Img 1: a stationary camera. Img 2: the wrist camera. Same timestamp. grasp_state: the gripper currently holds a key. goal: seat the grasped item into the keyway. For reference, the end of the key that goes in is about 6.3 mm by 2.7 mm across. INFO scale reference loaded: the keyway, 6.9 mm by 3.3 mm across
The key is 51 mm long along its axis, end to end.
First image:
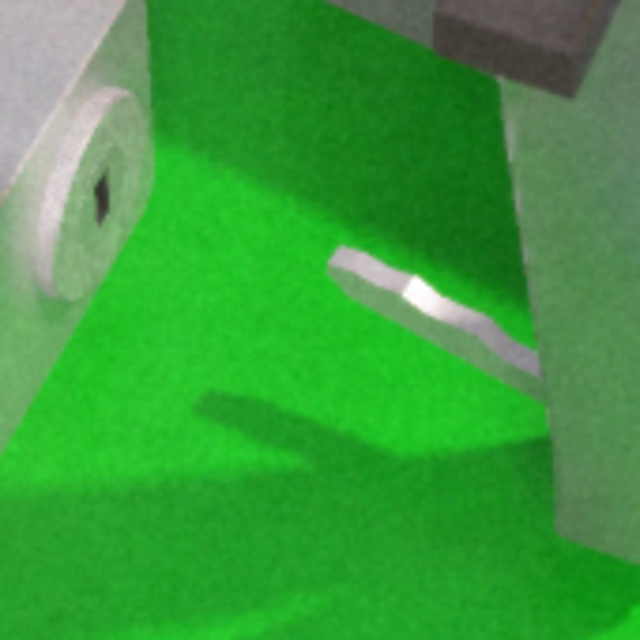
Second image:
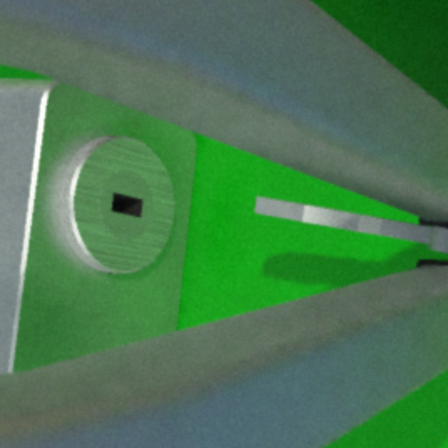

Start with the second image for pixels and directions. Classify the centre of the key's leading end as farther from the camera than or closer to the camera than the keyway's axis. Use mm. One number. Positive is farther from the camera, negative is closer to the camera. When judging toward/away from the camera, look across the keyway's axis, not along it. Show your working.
The second image: leading end at (258, 204), keyway at (127, 205)
The first image: leading end at (333, 258), keyway at (101, 198)
Let g be the gap along the axis, d the offset away from the second image's camera, and s the offset downward in the second image
s ≈ -1.1 mm
In the second image it looks 19.1 mm out along the axis: 0.75 g + 0.67 d = 19.1
In the first image it looks 25.7 mm out along the axis: 0.95 g + 0.27 d - 0.16 s = 25.7
Solving: g = 27.5 mm, d = -2.3 mm
So: -2.3
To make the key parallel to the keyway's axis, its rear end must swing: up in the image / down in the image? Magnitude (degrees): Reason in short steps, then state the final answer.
Leading end at (258, 204)
30 mm back along its center line: (432, 235)
If it were straight, that would be at (424, 212)
The difference has a component of 23.4 px down in the image
At about 6.2 px/mm, that's 23.4 / 6.2 = 3.8 mm
Its rear end leans asin(3.8 / 30) = 7° that way, so its leading end points up in the image
So: 7° up
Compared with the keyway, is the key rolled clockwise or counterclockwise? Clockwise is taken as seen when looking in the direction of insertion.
Counterclockwise
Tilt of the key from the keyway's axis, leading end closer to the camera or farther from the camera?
Closer
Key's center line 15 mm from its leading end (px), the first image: (452, 325)
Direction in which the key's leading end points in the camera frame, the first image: [-0.87, -0.49, 0.06]
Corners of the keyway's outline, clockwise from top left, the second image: (113, 192), (143, 199), (140, 217), (110, 211)
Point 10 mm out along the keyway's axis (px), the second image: (176, 207)
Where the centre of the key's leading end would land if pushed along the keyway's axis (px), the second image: (119, 198)
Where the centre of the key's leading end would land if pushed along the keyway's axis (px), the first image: (103, 181)
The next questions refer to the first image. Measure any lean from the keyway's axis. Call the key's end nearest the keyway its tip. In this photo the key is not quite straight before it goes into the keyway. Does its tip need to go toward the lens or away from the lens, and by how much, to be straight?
Away from the lens, 3°
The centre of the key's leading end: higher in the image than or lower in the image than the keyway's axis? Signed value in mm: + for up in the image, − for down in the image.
1.9
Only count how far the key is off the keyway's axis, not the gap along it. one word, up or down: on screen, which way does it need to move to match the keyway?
down
